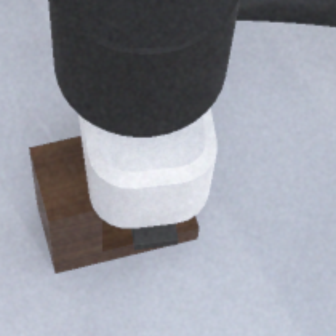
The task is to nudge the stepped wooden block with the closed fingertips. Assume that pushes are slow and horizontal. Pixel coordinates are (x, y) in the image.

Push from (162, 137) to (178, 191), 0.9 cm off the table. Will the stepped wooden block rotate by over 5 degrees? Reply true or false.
true
